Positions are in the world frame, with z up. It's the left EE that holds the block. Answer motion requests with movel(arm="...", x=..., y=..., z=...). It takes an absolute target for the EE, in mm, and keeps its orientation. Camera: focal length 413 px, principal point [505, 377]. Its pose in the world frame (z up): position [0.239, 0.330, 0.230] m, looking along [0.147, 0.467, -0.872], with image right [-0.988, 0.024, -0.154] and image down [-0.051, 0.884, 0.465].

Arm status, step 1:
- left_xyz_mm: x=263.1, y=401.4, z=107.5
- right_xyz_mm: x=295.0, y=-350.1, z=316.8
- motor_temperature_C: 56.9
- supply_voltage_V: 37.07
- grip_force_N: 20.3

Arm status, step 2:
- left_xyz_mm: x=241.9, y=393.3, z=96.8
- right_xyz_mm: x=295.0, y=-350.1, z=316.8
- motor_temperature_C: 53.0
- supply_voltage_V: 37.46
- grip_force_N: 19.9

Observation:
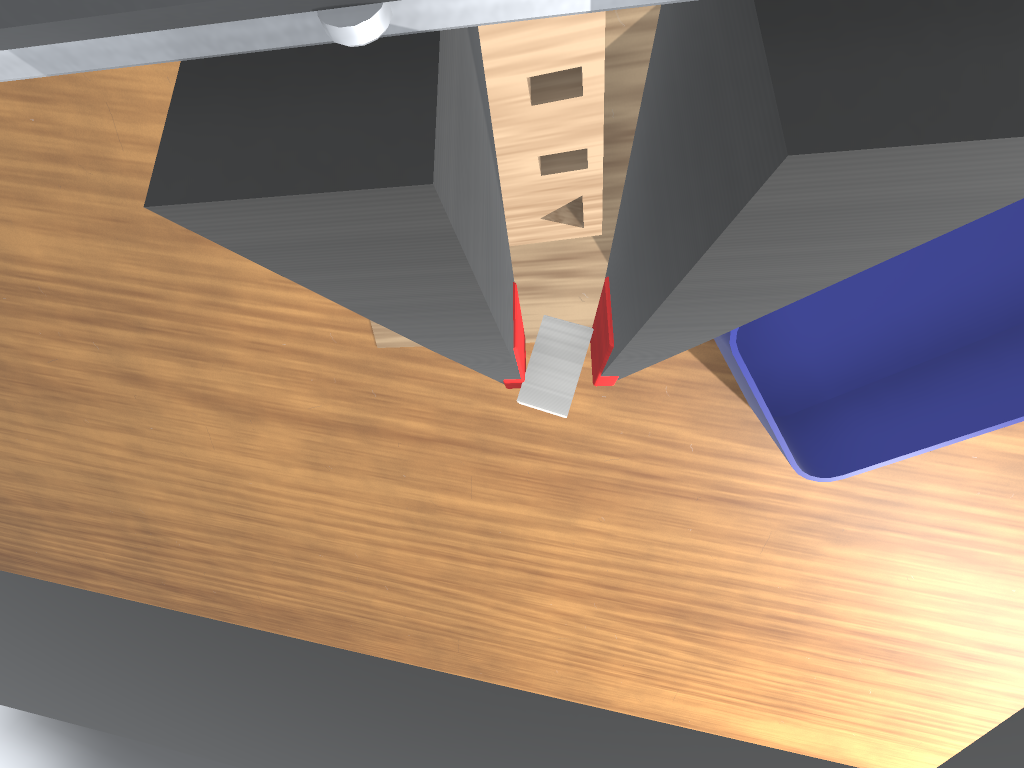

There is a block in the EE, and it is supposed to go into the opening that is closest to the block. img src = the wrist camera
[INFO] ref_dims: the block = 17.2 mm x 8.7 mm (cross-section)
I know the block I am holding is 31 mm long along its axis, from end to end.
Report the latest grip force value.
19.9 N
